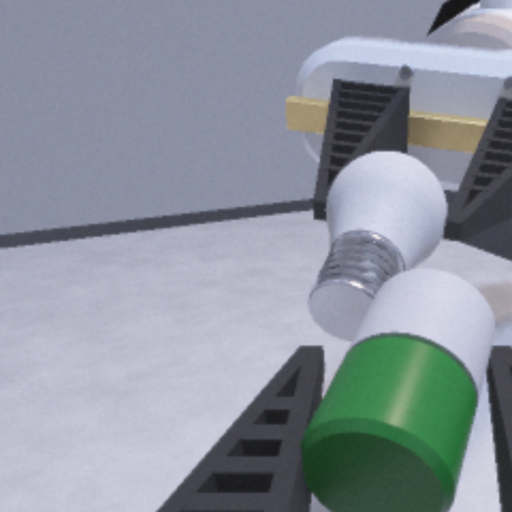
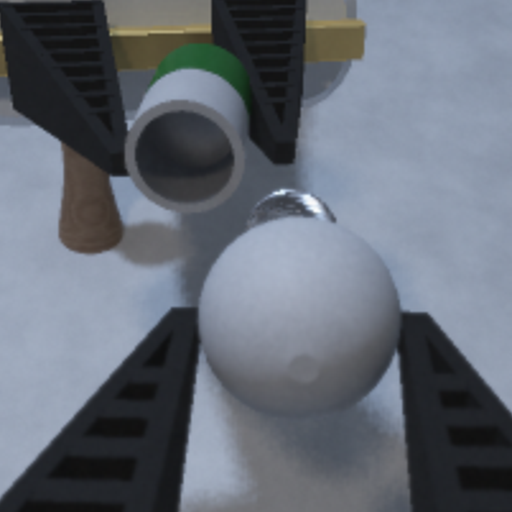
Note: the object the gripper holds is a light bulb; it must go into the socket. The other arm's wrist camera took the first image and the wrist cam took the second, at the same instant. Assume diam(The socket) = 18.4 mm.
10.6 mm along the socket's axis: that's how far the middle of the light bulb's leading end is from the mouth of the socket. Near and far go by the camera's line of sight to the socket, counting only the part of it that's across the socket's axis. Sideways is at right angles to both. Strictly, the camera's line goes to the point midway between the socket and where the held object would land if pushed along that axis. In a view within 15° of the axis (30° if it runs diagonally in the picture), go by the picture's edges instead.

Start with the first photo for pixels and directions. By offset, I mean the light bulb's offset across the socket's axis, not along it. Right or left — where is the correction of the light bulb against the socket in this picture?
Right
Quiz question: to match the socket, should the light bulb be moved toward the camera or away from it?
Toward it
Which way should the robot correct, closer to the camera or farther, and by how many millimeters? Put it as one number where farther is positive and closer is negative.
-15.5 mm
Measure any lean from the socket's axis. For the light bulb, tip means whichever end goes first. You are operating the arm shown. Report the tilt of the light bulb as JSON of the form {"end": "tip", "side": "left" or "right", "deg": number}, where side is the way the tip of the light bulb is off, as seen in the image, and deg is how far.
{"end": "tip", "side": "right", "deg": 4}
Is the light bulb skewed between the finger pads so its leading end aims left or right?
Right
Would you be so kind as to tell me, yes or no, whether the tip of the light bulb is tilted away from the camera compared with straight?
Yes
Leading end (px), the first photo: x=345, y=314
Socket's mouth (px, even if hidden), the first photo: x=432, y=323
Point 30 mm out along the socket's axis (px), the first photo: x=463, y=240
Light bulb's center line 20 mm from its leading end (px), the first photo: x=370, y=253
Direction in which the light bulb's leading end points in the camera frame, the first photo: [-0.22, 0.70, -0.68]
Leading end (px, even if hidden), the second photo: x=290, y=232
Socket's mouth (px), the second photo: x=184, y=158
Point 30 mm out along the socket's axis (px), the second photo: x=163, y=235
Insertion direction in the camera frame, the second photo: [0.01, -0.55, 0.83]
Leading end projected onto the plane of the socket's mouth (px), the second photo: x=290, y=205
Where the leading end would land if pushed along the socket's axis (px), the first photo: x=328, y=345
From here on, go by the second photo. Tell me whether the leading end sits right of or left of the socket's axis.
Right
